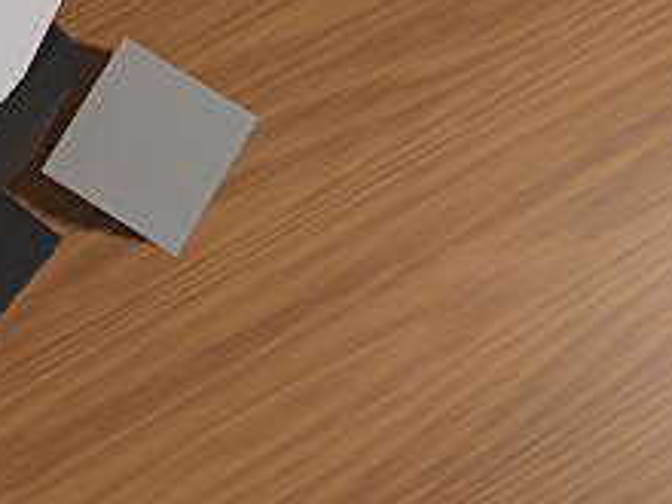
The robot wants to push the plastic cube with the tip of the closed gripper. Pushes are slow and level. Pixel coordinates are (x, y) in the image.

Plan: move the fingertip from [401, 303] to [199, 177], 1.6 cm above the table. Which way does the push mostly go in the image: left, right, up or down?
left

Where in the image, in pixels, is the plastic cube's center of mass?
[151, 148]

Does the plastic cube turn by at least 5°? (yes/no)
no
